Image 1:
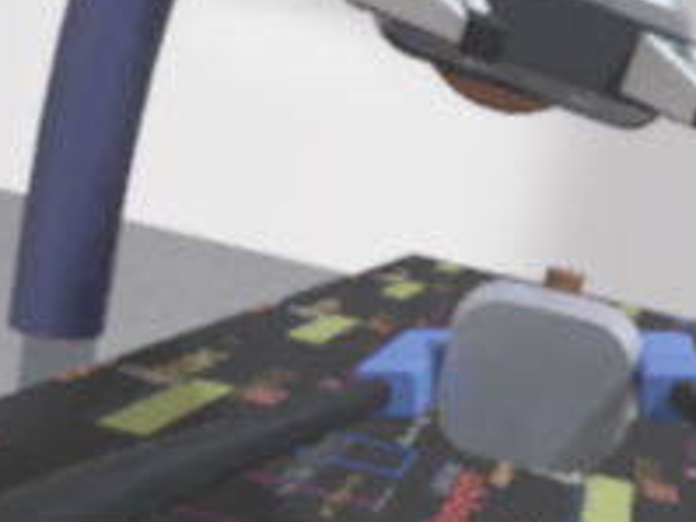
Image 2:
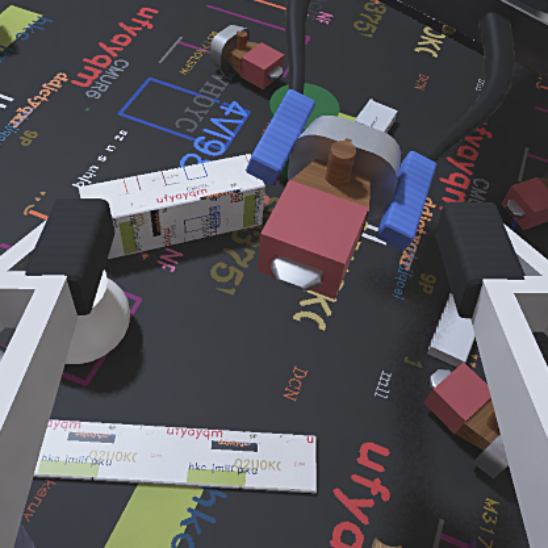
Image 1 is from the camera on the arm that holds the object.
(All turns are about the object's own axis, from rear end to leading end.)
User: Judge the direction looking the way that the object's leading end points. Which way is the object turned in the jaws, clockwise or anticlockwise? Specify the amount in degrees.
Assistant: Clockwise, 13°
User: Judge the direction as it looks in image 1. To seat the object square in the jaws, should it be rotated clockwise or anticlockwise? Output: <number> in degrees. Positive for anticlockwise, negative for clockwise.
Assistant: +13
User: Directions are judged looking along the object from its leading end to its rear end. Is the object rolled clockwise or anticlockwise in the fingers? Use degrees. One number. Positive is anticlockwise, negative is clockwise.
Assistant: +13
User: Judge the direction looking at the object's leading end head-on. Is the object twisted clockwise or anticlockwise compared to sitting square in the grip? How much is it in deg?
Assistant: Anticlockwise, 13°
